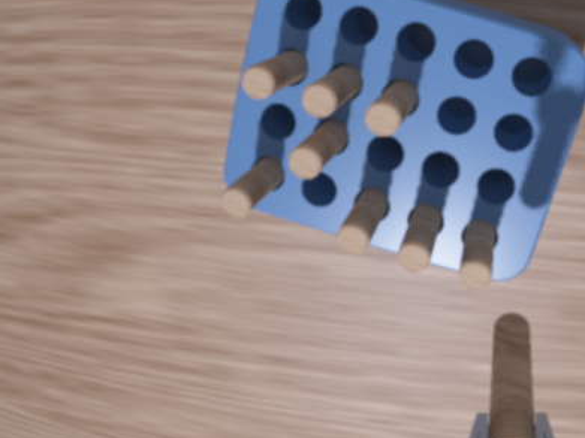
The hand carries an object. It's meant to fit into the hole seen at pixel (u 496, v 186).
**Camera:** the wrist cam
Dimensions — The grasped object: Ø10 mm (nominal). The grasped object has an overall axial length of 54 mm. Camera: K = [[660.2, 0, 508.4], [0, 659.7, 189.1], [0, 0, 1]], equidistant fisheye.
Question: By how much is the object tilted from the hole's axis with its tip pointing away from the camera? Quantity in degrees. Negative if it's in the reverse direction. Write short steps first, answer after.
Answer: If it were straight, the object would be seen about 31° from end-on
It's seen about 31° from end-on
Its back end leans 31 - 31 = 0°
Final answer: 0
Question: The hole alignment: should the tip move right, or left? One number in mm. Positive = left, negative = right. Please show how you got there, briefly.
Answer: Tip at [511, 326], hole at [496, 186]
Gap along the axis ≈ 43.0 mm
Pushed straight in, it lands at [511, 261]
Its miss has a component of 17.9 px right
Scale that way ≈ 3.06 px/mm
Offset = 17.9 / 3.06 = 5.8 mm
Final answer: +5.8
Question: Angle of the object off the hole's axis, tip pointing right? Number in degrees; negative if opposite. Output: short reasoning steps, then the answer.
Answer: Tip at [511, 326]
30 mm back along its center line: [511, 390]
If it were straight, that would be at [511, 390]
The difference has a component of 0.0 px left
At about 4.24 px/mm, that's 0.0 / 4.24 = 0.0 mm
Its back end leans asin(0.0 / 30) = 0° that way
Final answer: 0
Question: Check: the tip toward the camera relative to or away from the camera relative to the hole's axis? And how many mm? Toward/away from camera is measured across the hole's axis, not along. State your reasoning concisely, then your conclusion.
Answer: Tip at [511, 326], hole at [496, 186]
Gap along the axis ≈ 43.0 mm
Pushed straight in, it lands at [511, 261]
Its miss has a component of 74.6 px away from the camera
Scale that way ≈ 2.84 px/mm
Offset = 74.6 / 2.84 = 26.3 mm
Final answer: Away, 26.3 mm
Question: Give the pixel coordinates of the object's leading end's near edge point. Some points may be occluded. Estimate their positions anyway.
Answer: [512, 313]
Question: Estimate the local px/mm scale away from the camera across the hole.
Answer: 3.0
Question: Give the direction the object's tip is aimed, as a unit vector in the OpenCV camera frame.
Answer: [0.00, -0.32, 0.95]
